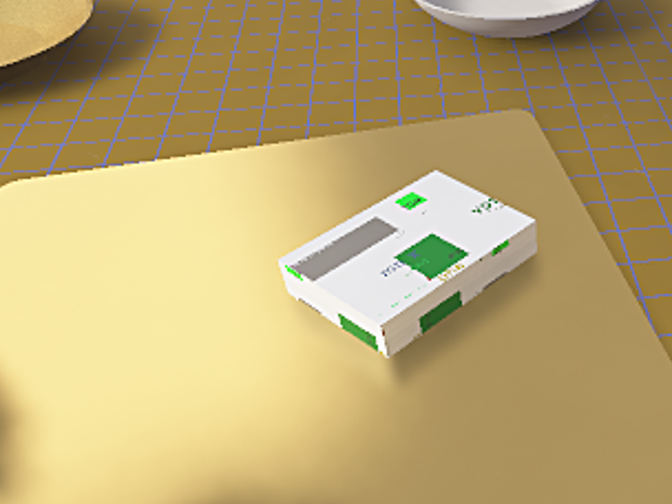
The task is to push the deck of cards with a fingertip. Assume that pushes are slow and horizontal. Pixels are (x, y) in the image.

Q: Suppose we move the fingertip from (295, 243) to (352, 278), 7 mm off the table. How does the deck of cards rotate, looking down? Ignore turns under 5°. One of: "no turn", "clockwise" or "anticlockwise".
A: anticlockwise
